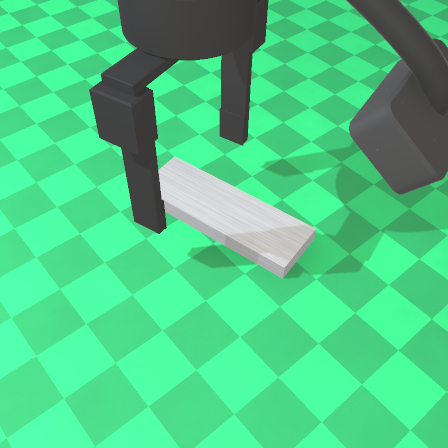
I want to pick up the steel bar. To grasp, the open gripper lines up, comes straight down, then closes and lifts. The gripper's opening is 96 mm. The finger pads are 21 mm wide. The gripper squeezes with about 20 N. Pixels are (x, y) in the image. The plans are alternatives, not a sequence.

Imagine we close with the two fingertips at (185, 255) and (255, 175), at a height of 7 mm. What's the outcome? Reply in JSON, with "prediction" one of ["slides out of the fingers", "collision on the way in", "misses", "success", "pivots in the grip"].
{"prediction": "success"}

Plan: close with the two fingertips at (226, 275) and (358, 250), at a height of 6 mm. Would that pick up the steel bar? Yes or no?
No

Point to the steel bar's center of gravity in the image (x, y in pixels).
(224, 212)
